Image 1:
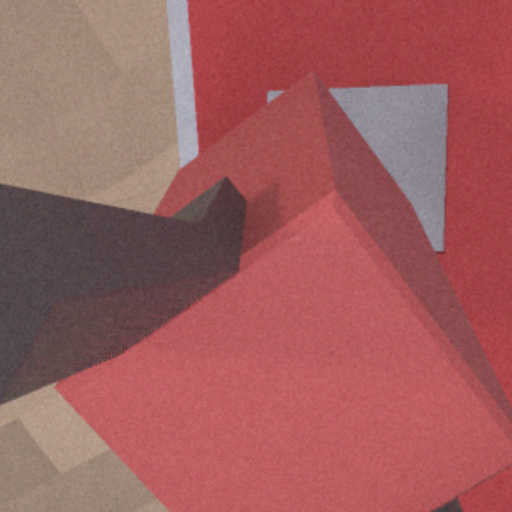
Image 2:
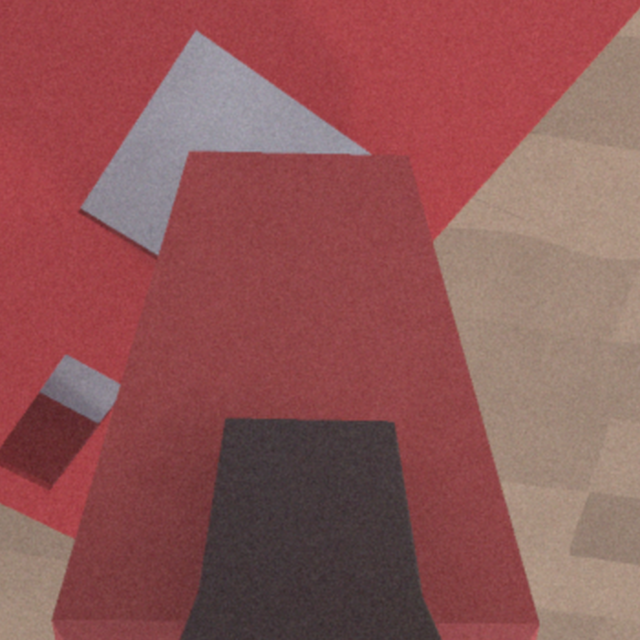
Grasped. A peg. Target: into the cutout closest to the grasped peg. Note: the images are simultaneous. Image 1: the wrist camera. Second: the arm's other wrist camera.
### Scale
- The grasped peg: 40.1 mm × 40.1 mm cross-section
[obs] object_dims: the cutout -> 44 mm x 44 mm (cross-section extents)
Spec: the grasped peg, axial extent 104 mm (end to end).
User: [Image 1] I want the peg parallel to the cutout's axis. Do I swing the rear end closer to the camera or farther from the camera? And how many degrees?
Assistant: farther, 1 degree
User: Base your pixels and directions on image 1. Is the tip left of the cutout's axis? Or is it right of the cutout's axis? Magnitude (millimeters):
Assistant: left, 15.8 mm
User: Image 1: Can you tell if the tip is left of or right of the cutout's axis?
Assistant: left
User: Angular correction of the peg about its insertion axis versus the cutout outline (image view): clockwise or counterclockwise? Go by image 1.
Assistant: clockwise
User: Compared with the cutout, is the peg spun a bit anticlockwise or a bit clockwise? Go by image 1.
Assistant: anticlockwise
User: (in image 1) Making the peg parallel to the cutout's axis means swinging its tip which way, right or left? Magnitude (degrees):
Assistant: left, 1 degree
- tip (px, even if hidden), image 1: [295, 185]
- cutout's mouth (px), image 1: [359, 175]
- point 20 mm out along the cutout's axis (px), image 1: [368, 199]
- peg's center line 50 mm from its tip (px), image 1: [295, 259]
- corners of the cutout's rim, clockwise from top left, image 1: [266, 91], [449, 83], [444, 254], [274, 261]
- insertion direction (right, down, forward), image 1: [-0.01, -0.32, 0.95]
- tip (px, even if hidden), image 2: [297, 247]
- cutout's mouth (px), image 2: [230, 189]
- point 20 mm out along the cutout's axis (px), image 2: [221, 233]
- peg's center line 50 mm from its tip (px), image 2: [295, 407]
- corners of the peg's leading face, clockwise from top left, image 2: [196, 154], [400, 158], [386, 329], [204, 326]
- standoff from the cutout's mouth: 6.3 mm
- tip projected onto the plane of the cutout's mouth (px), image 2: [297, 233]
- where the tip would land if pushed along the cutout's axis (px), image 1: [294, 178]
